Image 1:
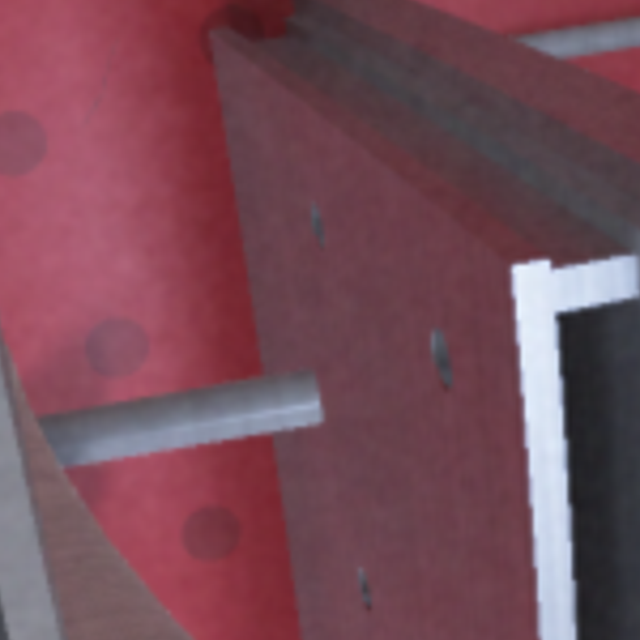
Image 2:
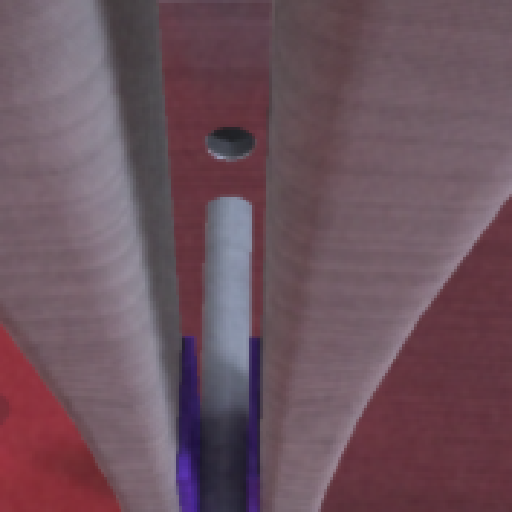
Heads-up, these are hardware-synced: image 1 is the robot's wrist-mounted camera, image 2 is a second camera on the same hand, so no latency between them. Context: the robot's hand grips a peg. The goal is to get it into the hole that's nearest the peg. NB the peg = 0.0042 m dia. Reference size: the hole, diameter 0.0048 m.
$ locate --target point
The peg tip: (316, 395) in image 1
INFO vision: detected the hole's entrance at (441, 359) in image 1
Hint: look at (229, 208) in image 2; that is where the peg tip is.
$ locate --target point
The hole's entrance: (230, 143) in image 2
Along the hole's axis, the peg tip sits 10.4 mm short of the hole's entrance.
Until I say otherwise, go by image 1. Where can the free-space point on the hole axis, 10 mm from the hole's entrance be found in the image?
(316, 384)

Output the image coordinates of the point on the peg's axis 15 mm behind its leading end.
(120, 429)

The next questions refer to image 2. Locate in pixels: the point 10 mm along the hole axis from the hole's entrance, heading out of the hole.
(228, 216)

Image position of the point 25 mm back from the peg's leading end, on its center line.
(223, 443)

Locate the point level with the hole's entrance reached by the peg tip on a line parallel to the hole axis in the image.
(231, 132)

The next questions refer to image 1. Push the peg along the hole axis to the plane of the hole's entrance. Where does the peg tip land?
(448, 368)

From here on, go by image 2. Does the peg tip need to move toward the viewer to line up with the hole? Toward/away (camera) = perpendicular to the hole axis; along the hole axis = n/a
no

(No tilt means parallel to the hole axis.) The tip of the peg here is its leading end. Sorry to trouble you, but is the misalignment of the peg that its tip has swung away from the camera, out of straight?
No

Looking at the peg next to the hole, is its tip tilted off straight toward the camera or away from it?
Its tip is tilted off toward the camera.
